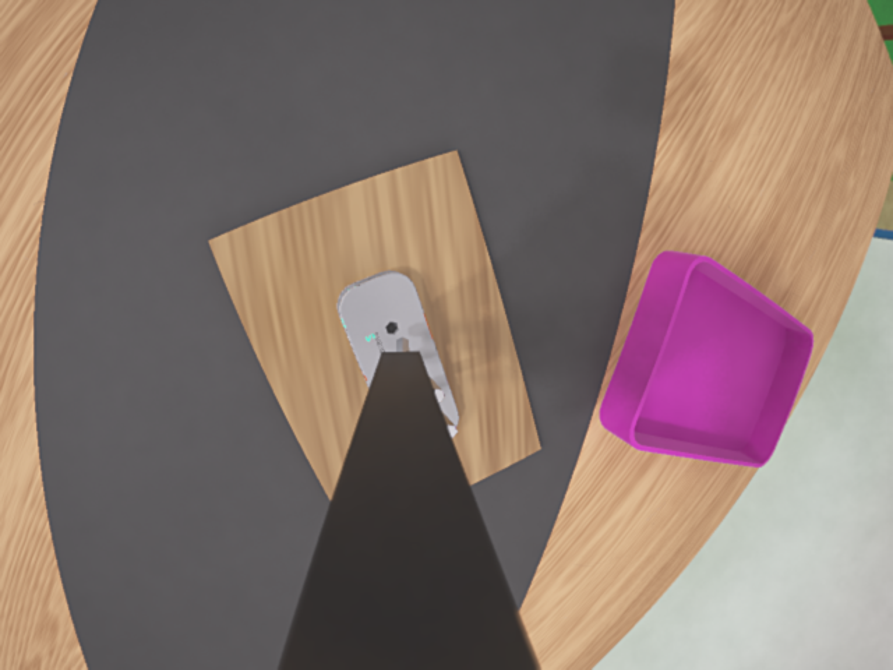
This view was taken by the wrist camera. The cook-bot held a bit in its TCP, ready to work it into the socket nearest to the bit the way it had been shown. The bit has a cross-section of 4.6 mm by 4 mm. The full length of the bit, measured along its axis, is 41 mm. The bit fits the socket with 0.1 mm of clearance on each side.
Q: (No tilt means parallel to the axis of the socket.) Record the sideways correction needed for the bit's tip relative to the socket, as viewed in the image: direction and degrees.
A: Left, 14.5°
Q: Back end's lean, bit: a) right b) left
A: b
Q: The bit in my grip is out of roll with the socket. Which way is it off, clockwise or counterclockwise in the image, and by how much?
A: Clockwise, by 18.4°.
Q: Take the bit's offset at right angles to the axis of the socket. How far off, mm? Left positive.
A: -1 mm
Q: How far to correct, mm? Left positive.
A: 1 mm
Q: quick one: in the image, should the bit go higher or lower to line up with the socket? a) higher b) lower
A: a
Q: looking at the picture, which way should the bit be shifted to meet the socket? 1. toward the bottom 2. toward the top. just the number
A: 2
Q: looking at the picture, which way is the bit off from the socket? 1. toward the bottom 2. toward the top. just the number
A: 1
